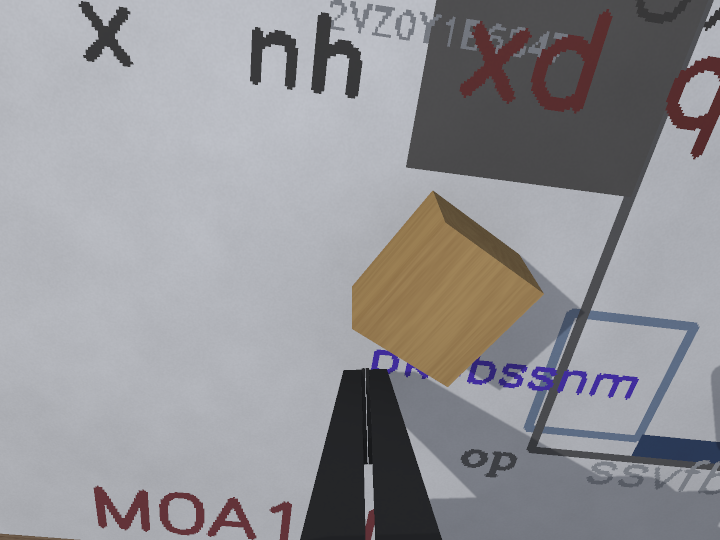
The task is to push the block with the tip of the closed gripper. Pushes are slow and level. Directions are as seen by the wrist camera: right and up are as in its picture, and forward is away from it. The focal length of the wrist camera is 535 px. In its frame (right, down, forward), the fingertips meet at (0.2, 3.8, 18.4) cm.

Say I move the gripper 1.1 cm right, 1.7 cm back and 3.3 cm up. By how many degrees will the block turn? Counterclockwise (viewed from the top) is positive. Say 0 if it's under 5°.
-24

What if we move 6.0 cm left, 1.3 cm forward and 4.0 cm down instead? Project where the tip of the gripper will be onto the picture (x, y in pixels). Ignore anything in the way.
(201, 481)

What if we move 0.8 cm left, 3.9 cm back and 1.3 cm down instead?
(336, 458)

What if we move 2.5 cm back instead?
(366, 397)

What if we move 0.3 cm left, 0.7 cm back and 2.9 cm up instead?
(357, 298)
